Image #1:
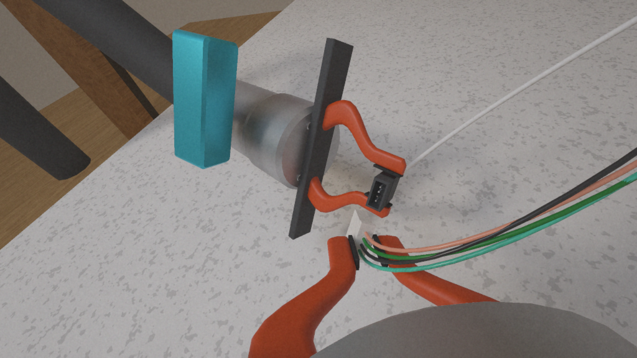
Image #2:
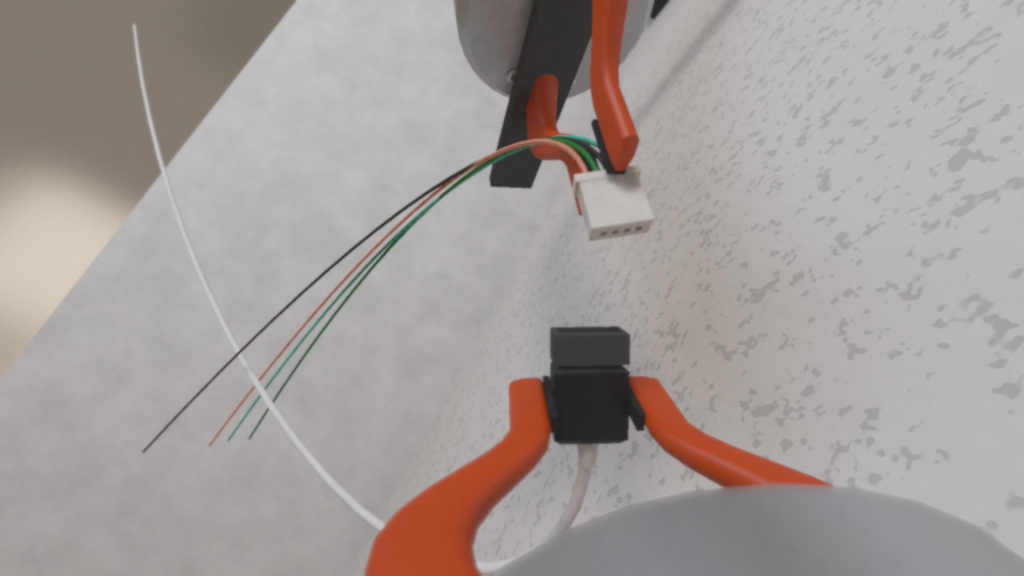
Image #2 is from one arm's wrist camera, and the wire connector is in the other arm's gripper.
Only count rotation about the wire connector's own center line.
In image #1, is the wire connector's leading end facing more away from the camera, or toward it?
Away
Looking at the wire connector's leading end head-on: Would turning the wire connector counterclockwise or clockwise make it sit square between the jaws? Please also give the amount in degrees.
Clockwise, 16 degrees
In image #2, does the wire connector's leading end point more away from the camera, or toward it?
Toward
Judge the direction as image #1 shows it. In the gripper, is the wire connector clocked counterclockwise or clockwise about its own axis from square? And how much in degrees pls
Clockwise, 16 degrees
